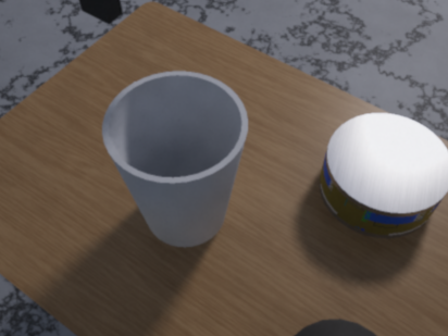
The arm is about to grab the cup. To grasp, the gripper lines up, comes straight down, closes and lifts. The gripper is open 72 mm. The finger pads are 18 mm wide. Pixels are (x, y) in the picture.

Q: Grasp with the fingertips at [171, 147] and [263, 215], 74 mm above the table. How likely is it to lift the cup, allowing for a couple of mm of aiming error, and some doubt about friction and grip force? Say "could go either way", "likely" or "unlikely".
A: likely
